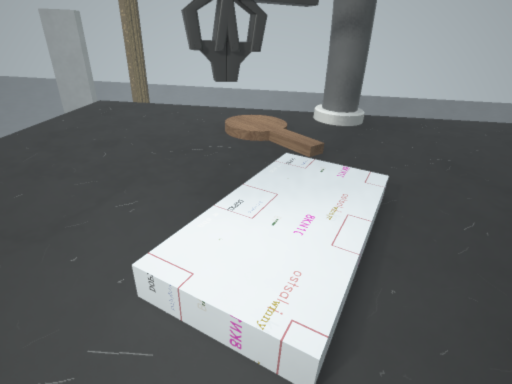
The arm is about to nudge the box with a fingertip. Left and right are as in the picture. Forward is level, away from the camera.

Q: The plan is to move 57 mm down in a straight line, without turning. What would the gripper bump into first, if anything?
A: Nothing
